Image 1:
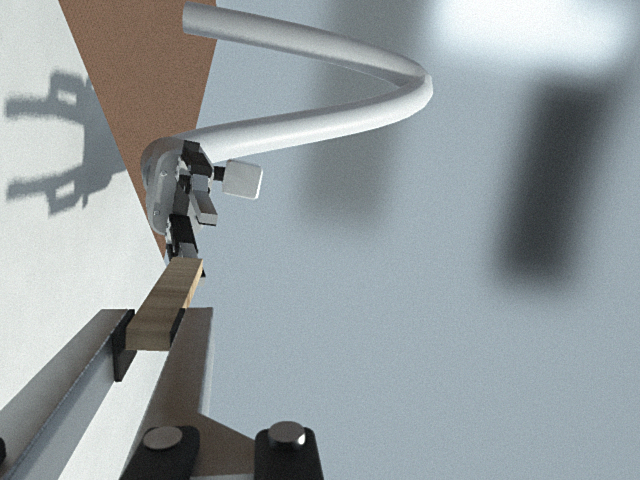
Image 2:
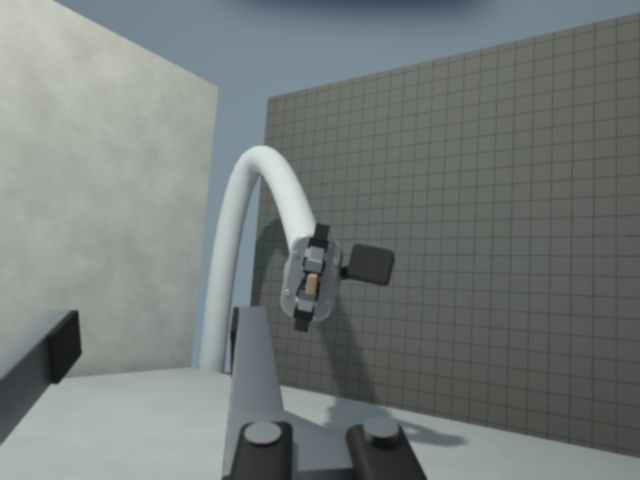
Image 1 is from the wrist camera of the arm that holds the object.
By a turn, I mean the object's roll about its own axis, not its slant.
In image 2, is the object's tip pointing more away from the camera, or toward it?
Toward
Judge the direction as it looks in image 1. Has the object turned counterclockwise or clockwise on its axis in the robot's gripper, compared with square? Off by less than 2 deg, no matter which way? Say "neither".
Clockwise
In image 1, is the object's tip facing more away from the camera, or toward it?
Away
